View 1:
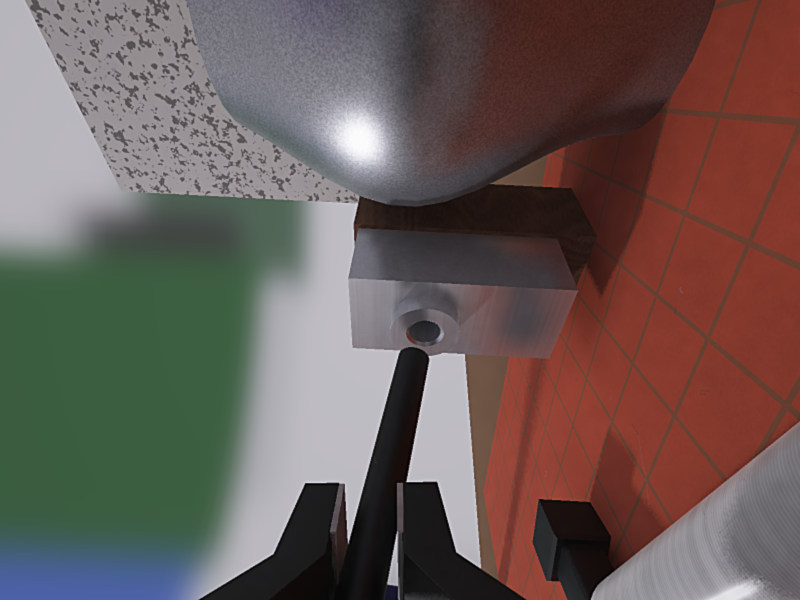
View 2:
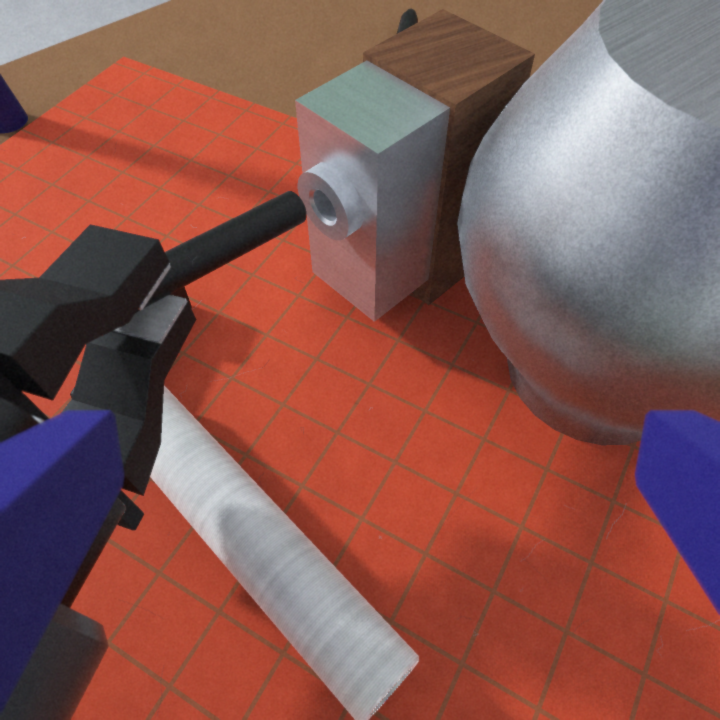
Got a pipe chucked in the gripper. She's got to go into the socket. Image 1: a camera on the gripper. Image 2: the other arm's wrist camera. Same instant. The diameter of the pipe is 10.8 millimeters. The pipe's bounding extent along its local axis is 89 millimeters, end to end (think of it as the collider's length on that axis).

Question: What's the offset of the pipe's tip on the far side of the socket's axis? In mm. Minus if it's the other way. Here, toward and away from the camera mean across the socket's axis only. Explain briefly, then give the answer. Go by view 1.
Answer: View 1: tip at (413, 358), socket at (424, 333)
View 2: tip at (294, 207), socket at (322, 207)
Let g be the gap along the axis, d the offset away from view 1's camera, and s the offset to the right in view 1
s ≈ -3.7 mm
In view 1 it looks 8.3 mm out along the axis: 0.73 g + 0.68 d + 0.01 s = 8.3
In view 2 it looks -4.6 mm across the axis (down is positive): -0.72 d + 0.69 s = -4.6
Solving: g = 8.8 mm, d = 2.8 mm
=> 2.8
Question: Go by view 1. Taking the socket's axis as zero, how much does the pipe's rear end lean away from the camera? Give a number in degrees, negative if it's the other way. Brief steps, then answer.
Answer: If it were straight, the pipe would be seen about 50° from end-on
It's seen about 48° from end-on
Its rear end leans 50 - 48 = 2° nearer to the camera, so its tip points further from the camera
=> -2
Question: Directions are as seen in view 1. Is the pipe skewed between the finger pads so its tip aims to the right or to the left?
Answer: right
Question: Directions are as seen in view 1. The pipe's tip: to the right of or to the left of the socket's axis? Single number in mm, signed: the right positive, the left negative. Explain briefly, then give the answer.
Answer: Tip at (413, 358), socket at (424, 333)
Gap along the axis ≈ 8.7 mm
Pushed straight in, it lands at (414, 339)
Its miss has a component of 10.5 px to the left
Scale that way ≈ 2.82 px/mm
Offset = 10.5 / 2.82 = 3.7 mm
=> -3.7
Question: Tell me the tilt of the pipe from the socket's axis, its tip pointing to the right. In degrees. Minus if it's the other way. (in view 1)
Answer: 9
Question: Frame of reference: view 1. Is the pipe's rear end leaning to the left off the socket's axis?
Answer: yes
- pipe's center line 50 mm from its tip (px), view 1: (381, 502)
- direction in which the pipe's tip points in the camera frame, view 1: [0.19, -0.63, 0.75]
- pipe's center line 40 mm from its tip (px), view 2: (190, 261)
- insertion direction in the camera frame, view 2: [0.72, -0.58, 0.39]
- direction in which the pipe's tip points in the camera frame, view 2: [0.68, -0.51, 0.52]
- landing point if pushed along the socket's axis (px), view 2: (315, 194)
